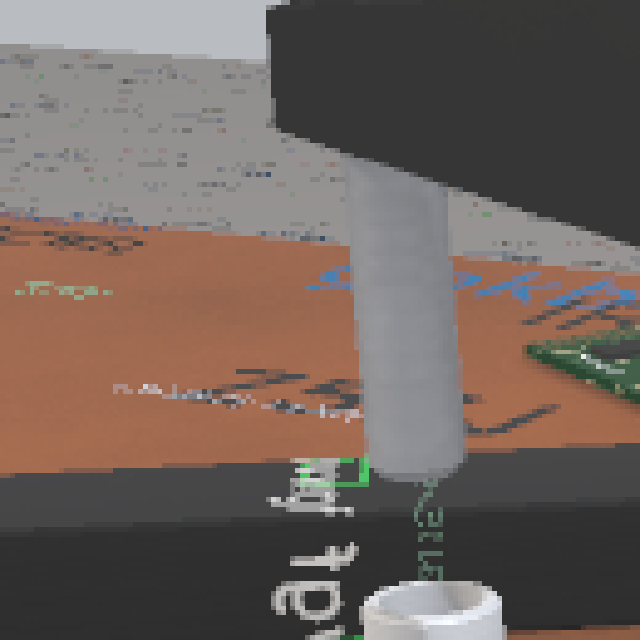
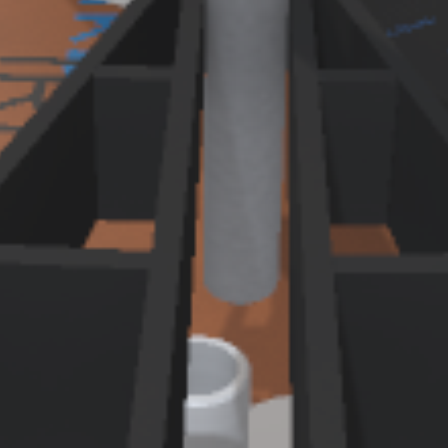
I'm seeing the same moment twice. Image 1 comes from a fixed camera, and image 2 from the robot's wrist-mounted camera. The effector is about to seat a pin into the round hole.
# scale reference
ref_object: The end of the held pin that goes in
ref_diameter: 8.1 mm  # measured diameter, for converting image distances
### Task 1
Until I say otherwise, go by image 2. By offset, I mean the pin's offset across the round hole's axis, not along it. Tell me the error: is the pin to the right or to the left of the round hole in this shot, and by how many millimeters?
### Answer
To the right, 4.4 millimeters
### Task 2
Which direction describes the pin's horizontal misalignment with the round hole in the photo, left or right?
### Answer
Right
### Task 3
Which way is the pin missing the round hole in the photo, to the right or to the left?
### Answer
It's missing it to the right.
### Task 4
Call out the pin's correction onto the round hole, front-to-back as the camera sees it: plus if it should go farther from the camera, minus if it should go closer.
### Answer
-3.5 mm
